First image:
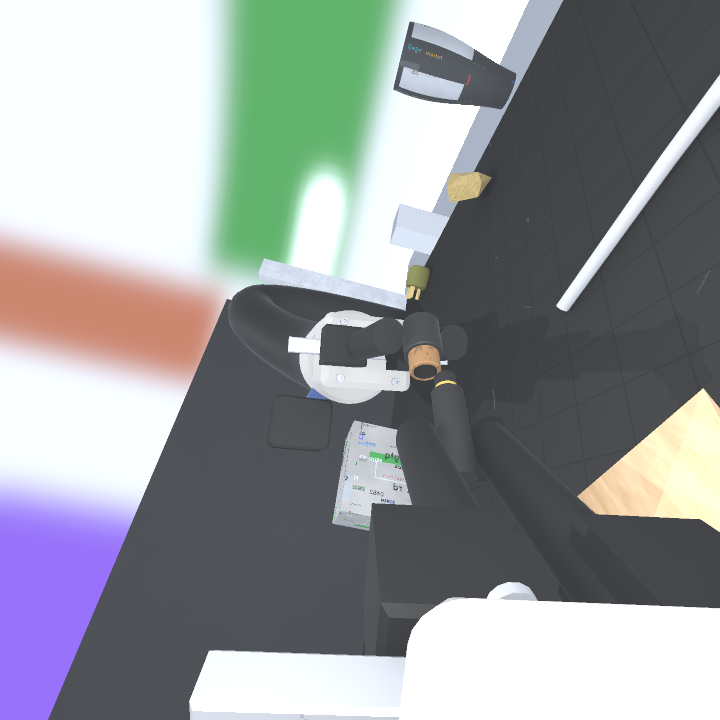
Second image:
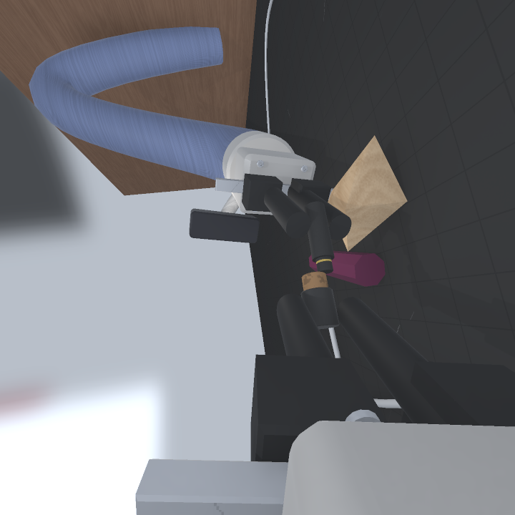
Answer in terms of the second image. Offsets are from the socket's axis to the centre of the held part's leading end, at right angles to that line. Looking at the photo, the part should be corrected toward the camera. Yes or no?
Yes
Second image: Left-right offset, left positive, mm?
-5.8 mm
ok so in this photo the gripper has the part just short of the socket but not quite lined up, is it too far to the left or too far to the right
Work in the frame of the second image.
too far to the right
